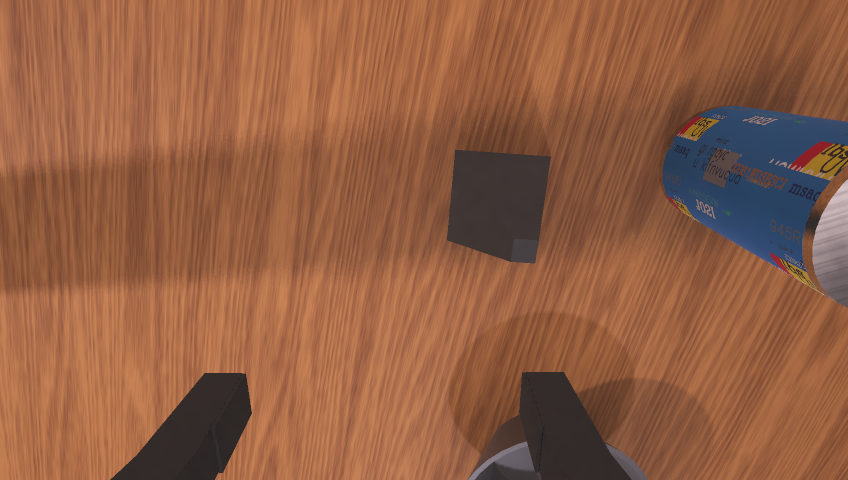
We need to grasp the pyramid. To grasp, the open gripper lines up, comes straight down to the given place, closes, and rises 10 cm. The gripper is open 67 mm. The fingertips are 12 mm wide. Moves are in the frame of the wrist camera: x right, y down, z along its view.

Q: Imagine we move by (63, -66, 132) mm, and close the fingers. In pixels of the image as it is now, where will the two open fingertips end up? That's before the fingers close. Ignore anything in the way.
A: (461, 184) and (591, 184)

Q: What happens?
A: It's held firmly, and lifts cleanly.
